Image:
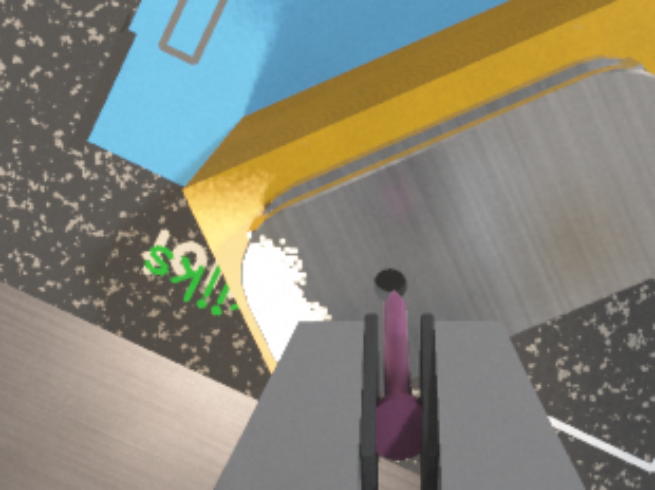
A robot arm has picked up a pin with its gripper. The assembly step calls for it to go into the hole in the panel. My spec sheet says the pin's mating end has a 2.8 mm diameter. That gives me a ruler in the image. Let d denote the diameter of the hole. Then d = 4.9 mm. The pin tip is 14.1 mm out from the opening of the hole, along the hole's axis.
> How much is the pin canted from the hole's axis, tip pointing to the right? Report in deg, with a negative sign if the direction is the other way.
-1

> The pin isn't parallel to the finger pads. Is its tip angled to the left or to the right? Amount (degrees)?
left, 1 deg

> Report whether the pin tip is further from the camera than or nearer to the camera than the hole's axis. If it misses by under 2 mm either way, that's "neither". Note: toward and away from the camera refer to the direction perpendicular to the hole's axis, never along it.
nearer

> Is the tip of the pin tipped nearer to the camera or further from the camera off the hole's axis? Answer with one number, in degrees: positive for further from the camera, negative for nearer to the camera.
-1
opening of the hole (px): (390, 284)
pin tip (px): (393, 291)
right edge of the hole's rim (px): (407, 285)
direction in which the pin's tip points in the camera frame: [-0.02, -0.13, 0.99]
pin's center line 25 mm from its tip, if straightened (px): (392, 400)
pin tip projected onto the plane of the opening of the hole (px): (394, 250)
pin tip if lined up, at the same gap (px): (389, 330)
